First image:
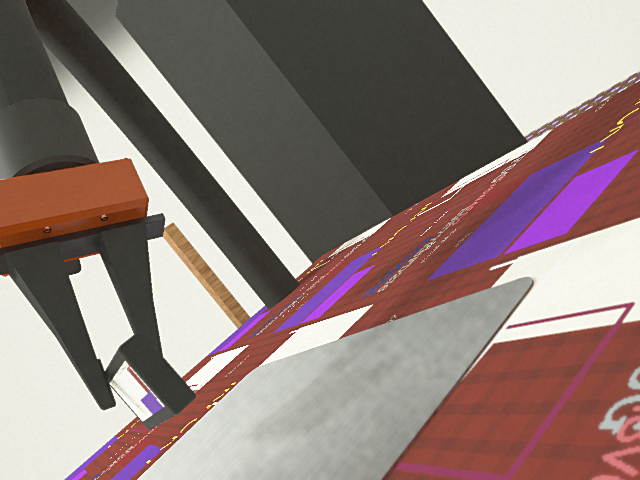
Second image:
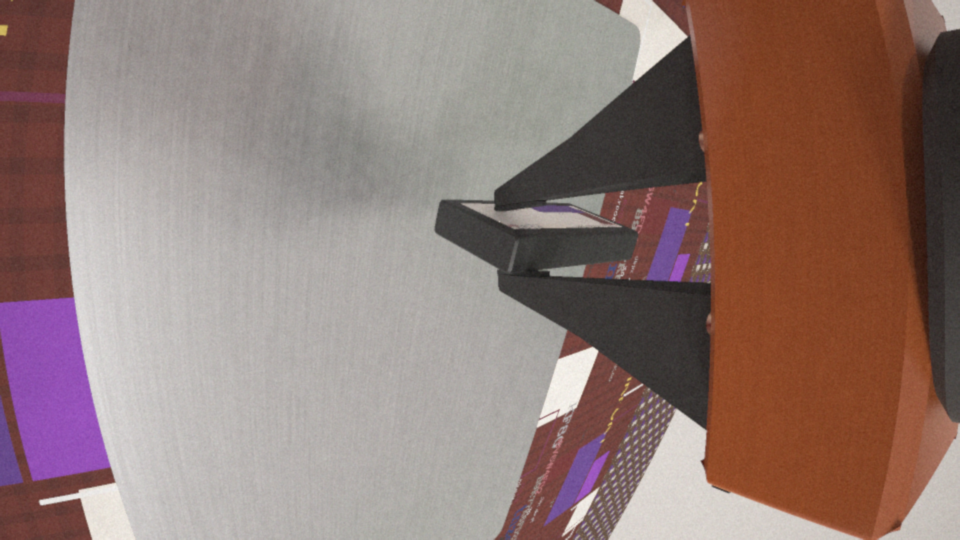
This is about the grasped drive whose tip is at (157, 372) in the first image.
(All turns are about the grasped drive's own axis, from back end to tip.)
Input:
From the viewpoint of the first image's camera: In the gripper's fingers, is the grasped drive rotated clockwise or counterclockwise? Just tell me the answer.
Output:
Counterclockwise
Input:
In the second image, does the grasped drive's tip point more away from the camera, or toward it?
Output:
Away
